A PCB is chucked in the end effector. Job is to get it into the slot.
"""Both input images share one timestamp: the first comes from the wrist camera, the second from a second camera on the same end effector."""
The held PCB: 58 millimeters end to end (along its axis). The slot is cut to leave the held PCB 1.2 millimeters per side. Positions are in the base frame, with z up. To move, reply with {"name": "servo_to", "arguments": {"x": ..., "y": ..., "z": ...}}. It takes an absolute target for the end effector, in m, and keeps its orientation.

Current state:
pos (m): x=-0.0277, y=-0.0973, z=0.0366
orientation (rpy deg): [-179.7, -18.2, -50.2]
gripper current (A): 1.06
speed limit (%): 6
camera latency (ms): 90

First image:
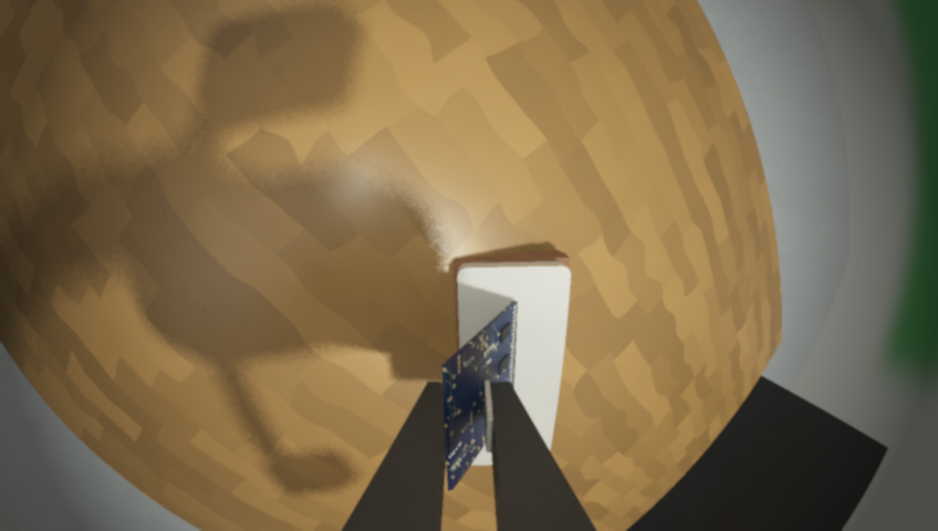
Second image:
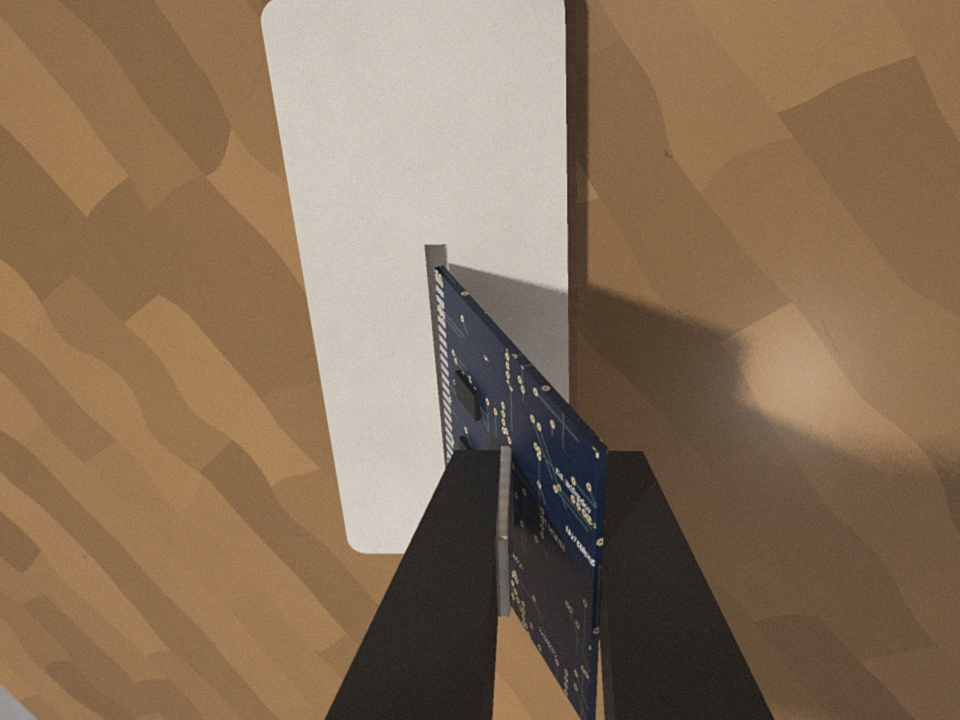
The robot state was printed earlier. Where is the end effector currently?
x=-0.0277, y=-0.0973, z=0.0366
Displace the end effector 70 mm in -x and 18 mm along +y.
{"name": "servo_to", "arguments": {"x": -0.0977, "y": -0.0793, "z": 0.0366}}
